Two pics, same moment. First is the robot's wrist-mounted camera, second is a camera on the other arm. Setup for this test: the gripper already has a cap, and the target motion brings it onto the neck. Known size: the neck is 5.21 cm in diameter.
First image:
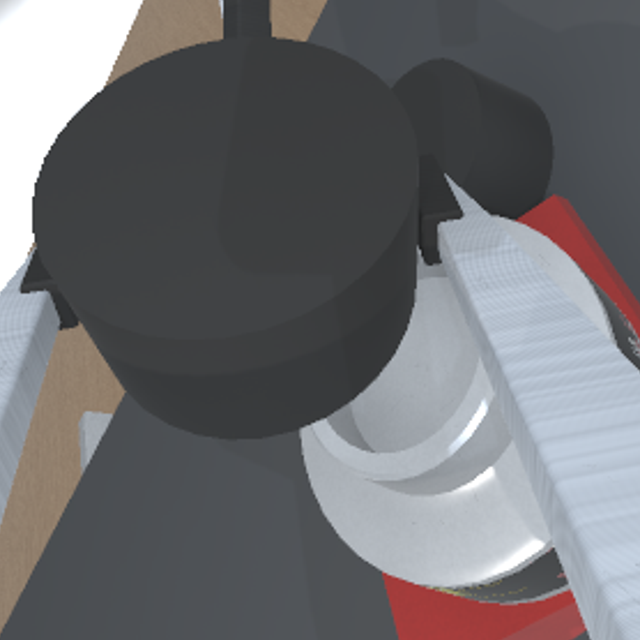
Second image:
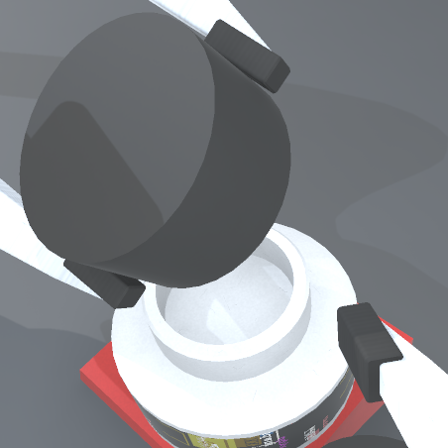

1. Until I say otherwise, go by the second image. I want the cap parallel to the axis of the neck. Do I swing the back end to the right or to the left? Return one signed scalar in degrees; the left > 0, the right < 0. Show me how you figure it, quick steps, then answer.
Leading end at (193, 179)
30 mm back along its center line: (110, 137)
If it were straight, that would be at (167, 84)
The difference has a component of 68.4 px to the left
At about 4.63 px/mm, that's 68.4 / 4.63 = 14.8 mm
Its back end leans asin(14.8 / 30) = 30° that way, so its leading end points to the right
Final answer: -30
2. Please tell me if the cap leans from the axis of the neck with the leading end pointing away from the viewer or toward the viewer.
Away
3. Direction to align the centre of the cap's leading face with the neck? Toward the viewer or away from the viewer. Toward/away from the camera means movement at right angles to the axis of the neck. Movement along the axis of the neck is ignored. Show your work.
The second image: leading end at (193, 179), neck at (223, 283)
The first image: leading end at (257, 274), neck at (391, 345)
Let g be the gap along the axis, d the offset away from the second image's camera, and s the offset to the right in the second image
s ≈ -1.0 mm
In the second image it looks 27.4 mm out along the axis: 0.58 g + 0.82 d = 27.4
In the first image it looks 26.2 mm out along the axis: 0.63 g - 0.29 d + 0.73 s = 26.2
Solving: g = 43.9 mm, d = 2.4 mm
Final answer: Toward
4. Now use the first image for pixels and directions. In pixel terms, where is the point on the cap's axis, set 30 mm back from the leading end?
(227, 164)
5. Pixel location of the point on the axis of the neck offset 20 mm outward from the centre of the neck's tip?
(337, 311)
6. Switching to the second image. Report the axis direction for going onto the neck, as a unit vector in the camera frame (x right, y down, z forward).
[0.15, 0.59, 0.80]
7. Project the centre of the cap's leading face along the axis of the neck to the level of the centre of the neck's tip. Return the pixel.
(218, 277)
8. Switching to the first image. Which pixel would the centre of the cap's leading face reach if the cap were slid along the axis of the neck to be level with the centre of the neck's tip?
(393, 357)
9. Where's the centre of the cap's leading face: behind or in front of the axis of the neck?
In front
